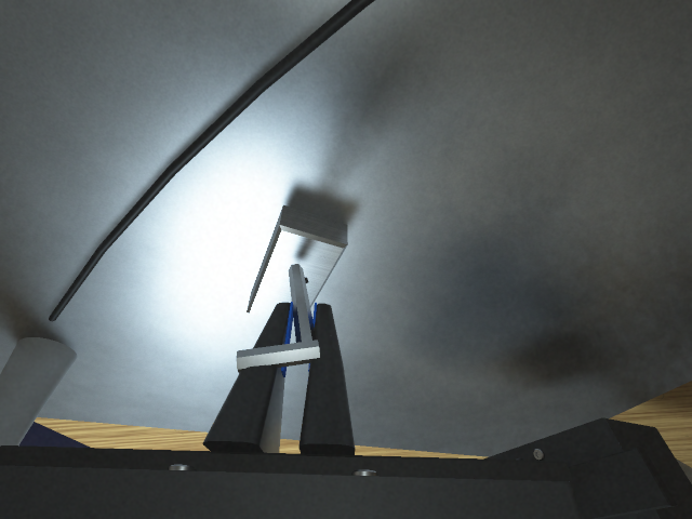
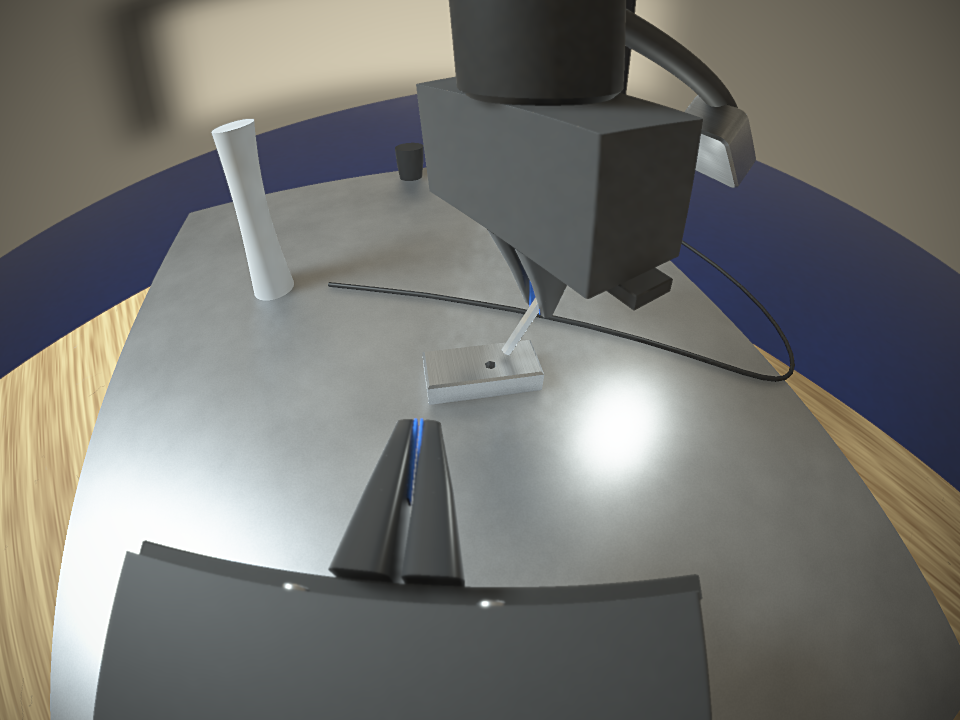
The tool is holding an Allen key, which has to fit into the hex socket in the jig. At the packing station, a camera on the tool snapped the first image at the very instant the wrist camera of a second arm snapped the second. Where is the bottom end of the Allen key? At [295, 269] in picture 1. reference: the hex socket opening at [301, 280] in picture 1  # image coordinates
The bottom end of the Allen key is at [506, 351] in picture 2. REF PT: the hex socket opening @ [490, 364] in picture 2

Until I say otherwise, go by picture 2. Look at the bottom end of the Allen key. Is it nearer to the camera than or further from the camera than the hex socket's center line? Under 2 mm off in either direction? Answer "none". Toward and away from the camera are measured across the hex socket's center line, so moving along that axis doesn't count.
Further
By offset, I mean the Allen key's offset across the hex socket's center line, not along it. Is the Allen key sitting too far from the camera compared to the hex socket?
Yes
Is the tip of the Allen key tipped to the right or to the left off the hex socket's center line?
Left
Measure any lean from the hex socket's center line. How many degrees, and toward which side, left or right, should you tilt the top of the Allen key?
24.5 degrees, left
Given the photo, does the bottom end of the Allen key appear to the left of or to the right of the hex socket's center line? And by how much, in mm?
Right, 7.2 mm
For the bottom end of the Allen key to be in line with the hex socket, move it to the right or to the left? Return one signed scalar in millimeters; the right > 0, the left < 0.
-7.2
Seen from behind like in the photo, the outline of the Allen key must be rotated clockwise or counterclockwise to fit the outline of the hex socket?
clockwise
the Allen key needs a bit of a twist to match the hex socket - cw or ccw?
cw
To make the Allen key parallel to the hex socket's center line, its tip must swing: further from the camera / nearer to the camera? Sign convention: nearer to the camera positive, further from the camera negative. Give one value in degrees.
-5.3
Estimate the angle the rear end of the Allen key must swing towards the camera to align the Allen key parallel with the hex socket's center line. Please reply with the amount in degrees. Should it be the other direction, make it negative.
5.3
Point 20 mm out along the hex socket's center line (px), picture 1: [297, 322]
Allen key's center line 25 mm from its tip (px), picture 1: [300, 302]
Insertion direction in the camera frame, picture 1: [-0.01, -0.72, 0.70]
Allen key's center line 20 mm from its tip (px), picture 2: [525, 322]
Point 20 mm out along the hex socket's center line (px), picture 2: [491, 333]
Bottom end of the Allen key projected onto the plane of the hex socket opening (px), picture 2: [505, 355]
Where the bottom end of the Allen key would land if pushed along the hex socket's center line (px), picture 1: [296, 264]
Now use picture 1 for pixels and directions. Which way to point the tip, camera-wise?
Toward the camera.
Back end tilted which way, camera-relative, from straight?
Toward the camera.
